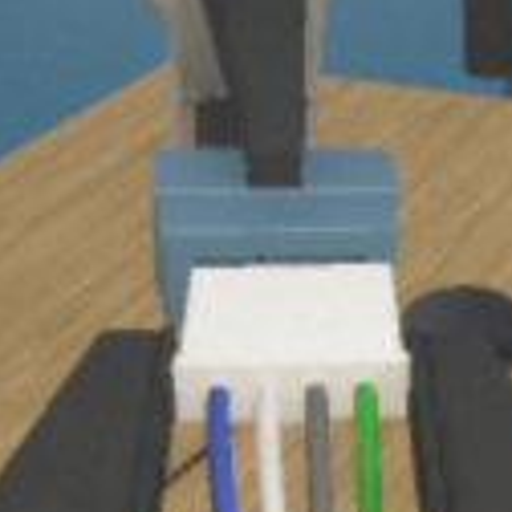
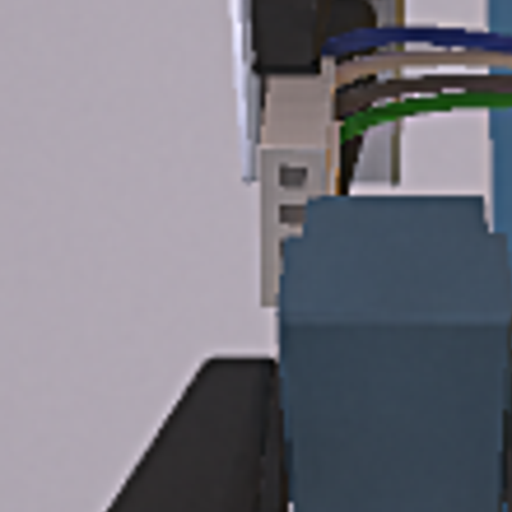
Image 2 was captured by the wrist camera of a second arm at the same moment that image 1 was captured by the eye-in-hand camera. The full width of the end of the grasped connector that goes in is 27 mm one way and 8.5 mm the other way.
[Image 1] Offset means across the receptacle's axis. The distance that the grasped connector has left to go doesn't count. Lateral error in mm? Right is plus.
1.7 mm

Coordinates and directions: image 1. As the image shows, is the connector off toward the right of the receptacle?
Yes

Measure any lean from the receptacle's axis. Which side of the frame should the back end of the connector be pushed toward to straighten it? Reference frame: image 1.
Right

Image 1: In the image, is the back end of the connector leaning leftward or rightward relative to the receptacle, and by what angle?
Leftward, 5°

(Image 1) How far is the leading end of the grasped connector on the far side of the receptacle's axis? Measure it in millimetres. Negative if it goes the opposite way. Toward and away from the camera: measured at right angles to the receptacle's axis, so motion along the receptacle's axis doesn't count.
-13.5

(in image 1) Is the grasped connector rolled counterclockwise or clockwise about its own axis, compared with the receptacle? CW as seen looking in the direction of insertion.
Counterclockwise

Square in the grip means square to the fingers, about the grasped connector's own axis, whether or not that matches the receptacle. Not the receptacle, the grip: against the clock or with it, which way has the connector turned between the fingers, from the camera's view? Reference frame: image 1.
against

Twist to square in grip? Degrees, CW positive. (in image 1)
+2°

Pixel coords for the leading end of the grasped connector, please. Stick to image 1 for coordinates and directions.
(292, 289)

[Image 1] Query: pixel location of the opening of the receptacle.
(279, 279)

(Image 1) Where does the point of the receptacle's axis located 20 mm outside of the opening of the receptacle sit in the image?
(290, 360)

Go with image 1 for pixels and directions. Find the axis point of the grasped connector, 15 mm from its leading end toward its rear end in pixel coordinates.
(292, 359)

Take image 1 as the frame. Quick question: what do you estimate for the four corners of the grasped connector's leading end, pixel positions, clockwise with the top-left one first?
(193, 267), (390, 262), (389, 311), (198, 316)

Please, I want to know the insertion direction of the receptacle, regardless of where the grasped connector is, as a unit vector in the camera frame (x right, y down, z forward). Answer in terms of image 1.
[-0.11, -0.57, 0.82]

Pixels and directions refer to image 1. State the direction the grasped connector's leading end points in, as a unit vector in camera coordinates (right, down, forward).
[-0.01, -0.57, 0.82]

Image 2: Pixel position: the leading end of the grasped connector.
(291, 232)

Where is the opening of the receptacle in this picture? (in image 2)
(396, 331)

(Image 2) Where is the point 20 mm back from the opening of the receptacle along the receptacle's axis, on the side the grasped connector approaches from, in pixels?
(395, 237)

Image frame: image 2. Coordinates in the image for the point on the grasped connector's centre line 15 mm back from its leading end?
(298, 166)

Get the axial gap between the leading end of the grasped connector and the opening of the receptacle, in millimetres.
20.9

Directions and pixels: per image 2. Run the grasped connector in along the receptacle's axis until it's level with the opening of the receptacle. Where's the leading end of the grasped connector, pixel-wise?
(280, 330)

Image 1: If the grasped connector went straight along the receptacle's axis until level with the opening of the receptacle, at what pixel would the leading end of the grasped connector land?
(280, 208)
